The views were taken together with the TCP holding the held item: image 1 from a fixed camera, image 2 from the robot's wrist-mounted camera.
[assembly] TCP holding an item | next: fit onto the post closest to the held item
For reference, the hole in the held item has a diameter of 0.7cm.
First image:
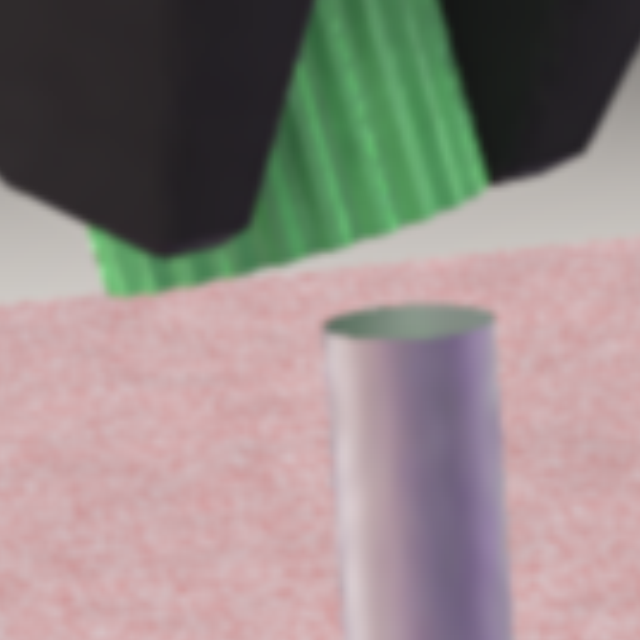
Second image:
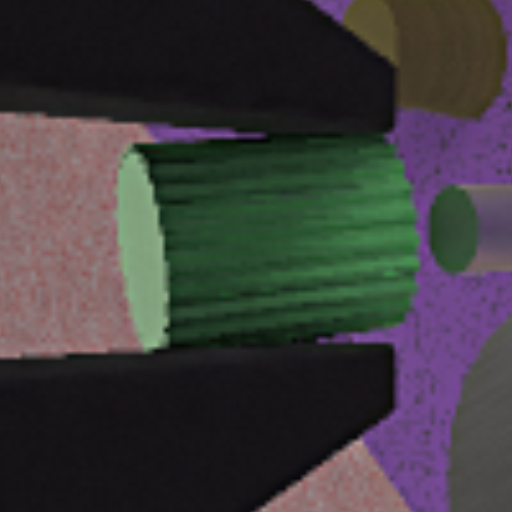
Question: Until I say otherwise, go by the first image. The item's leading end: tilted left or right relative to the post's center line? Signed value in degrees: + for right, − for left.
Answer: +12

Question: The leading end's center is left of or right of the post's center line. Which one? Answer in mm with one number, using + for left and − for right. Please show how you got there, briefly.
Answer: Leading end at (297, 240), post at (409, 321)
Gap along the axis ≈ 2.6 mm
Pushed straight on, it lands at (301, 307)
Its miss has a component of 106.1 px left
Scale that way ≈ 26.05 px/mm
Offset = 106.1 / 26.05 = 4.1 mm
Answer: +4.1

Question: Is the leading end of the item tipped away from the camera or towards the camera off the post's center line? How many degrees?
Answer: towards, 5 degrees

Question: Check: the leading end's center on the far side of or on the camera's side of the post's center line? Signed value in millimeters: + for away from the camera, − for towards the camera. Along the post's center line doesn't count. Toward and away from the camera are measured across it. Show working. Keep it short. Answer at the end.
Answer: The first image: leading end at (297, 240), post at (409, 321)
The second image: leading end at (381, 227), post at (452, 229)
Let g be the gap along the axis, d the offset away from the first image's camera, and s the offset to the right in the first image
s ≈ -4.1 mm
In the first image it looks 3.3 mm out along the axis: 0.98 g + 0.2 d = 3.3
In the second image it looks -0.3 mm across the axis (down is positive): -0.77 d - 0.64 s = -0.3
Solving: g = 2.6 mm, d = 3.8 mm
Answer: +3.8
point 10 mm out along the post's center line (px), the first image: (392, 58)
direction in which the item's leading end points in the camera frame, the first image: [0.26, 0.93, 0.28]
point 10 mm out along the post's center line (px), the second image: (334, 233)
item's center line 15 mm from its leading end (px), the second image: (180, 249)
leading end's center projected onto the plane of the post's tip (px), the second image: (410, 227)

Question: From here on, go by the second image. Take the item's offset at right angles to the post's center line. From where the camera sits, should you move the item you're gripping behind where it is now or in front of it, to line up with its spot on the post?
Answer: In front

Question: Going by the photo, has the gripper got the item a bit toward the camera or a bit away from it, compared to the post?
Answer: A bit away from the camera, 5.5 mm.
